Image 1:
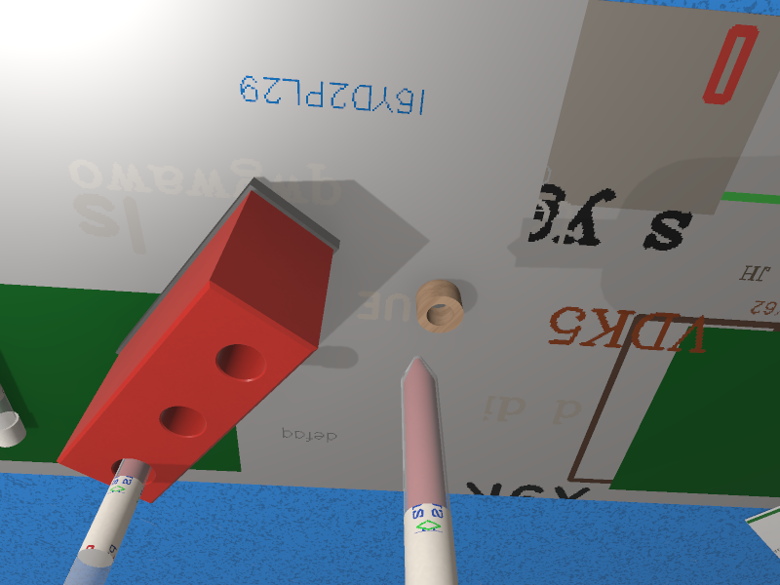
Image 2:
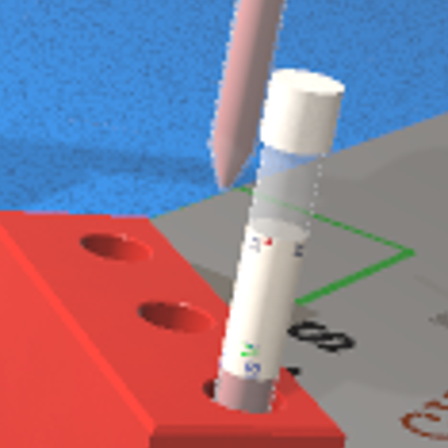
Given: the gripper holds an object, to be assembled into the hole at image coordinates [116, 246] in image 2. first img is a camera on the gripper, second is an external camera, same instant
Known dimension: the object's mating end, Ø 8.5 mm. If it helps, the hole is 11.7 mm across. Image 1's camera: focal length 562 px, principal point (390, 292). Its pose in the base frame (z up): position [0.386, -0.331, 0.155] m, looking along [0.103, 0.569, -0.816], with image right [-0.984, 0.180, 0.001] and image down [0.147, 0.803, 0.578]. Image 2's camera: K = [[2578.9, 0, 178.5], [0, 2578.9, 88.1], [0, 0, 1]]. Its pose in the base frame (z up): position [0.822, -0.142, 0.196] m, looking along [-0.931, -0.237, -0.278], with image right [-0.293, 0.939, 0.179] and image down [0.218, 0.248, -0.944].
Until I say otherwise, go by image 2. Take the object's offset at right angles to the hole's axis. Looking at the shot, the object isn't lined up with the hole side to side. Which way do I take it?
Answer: Left
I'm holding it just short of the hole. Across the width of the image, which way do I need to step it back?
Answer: To the left.
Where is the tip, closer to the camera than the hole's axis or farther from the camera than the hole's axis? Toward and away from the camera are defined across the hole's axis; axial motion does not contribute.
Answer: Farther
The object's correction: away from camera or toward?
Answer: Toward the camera.
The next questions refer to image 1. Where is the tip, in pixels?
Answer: (417, 358)
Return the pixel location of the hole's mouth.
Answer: (241, 363)
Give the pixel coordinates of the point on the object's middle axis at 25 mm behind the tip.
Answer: (422, 440)
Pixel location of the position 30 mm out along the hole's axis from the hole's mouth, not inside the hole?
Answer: (209, 465)
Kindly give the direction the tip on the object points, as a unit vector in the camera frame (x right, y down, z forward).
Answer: [0.00, -0.58, 0.82]
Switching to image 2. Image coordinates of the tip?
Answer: (224, 189)
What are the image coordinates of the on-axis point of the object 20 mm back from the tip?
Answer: (245, 83)
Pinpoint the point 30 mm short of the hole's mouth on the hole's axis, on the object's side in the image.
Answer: (148, 73)
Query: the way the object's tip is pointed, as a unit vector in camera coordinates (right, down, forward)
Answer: [-0.18, 0.94, 0.28]
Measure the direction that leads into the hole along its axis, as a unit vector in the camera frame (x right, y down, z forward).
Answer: [-0.18, 0.94, 0.28]
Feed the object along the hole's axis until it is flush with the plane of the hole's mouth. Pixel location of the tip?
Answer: (224, 190)
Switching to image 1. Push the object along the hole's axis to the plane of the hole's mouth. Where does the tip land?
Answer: (417, 358)
